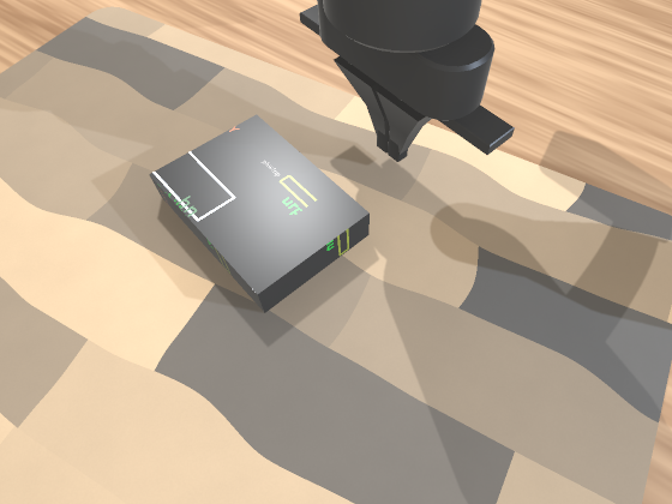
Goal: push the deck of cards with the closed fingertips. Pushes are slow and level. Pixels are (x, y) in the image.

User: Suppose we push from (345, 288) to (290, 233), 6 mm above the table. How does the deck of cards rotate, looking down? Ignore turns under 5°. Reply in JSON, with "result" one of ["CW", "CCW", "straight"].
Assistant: {"result": "straight"}
